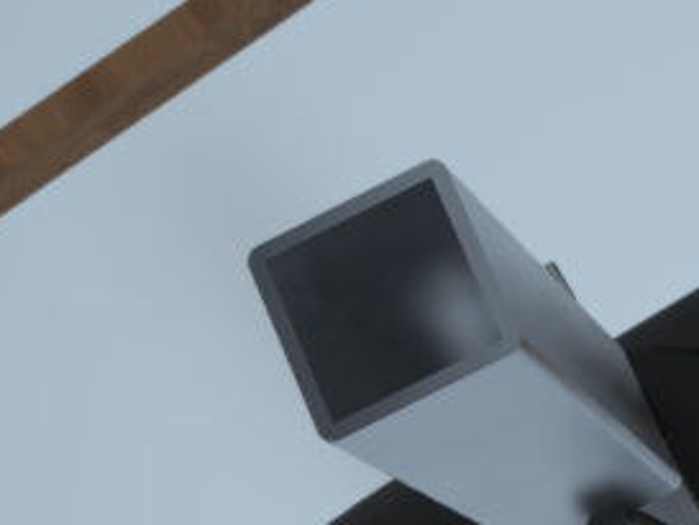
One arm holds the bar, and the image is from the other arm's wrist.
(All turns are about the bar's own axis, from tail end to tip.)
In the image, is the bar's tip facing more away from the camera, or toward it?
Toward
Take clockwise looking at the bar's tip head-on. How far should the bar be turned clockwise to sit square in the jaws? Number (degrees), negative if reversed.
-6
